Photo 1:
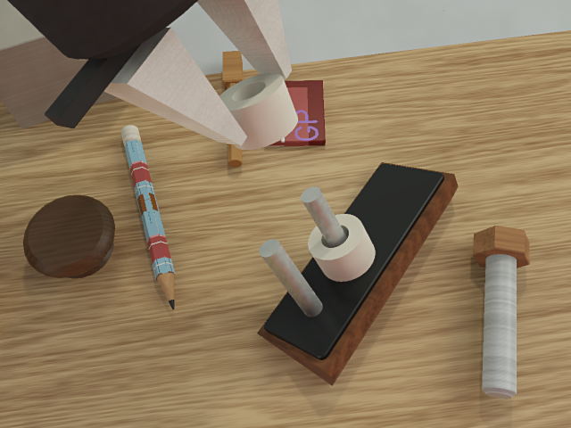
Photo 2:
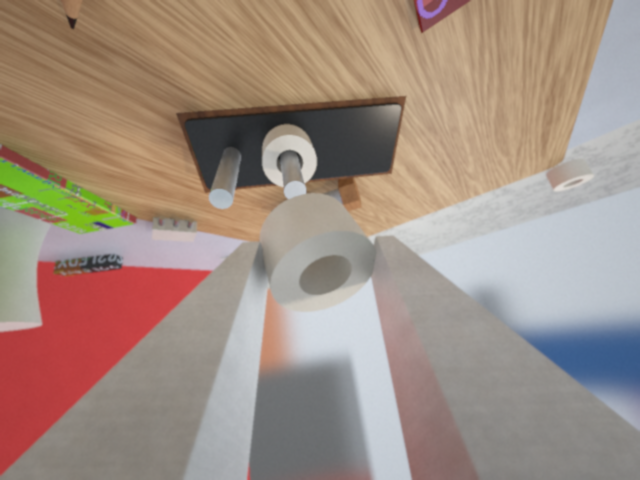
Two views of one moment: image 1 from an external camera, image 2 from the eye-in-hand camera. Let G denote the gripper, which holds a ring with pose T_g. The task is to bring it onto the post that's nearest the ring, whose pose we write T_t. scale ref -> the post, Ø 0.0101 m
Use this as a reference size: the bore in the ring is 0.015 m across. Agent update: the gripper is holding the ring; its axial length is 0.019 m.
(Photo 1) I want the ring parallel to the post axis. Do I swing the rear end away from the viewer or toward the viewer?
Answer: toward
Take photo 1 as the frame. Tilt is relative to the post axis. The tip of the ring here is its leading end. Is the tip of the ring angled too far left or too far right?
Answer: Too far left
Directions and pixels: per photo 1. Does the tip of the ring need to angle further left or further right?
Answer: Further right
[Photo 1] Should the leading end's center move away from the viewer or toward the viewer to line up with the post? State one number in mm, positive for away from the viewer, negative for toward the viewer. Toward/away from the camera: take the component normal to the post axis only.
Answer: -5.1
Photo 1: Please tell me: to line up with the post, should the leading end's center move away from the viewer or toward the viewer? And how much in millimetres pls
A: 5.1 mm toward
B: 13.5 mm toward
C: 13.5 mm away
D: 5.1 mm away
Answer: A
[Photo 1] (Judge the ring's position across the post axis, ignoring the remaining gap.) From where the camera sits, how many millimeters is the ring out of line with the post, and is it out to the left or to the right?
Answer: 2.8 mm, to the left
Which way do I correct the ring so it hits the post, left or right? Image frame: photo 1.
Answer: right
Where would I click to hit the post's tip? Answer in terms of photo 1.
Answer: [310, 194]
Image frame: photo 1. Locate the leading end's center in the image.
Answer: [265, 130]
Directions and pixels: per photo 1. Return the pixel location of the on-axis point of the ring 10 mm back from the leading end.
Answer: [256, 110]
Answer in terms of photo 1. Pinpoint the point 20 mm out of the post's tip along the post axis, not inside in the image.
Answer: [292, 164]
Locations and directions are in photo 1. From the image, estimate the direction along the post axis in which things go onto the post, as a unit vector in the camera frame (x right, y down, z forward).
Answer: [0.43, 0.64, 0.64]
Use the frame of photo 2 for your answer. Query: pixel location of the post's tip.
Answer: [295, 191]
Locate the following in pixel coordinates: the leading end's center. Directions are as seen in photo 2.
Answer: [306, 234]
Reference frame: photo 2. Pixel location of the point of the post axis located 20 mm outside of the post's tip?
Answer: [299, 216]
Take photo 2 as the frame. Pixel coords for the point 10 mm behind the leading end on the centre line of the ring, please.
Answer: [315, 254]
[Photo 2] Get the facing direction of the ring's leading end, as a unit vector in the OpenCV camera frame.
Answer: [-0.30, -0.62, 0.73]
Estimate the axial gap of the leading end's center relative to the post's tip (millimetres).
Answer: 39.0
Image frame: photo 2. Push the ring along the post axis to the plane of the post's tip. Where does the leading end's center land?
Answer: [294, 179]
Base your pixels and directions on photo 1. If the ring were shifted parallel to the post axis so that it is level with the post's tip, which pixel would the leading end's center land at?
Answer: [302, 191]
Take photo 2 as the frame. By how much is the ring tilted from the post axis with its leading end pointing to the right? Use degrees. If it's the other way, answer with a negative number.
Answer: -9
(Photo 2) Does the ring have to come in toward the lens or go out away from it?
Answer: out
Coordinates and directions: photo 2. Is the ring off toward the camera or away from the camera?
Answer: toward the camera
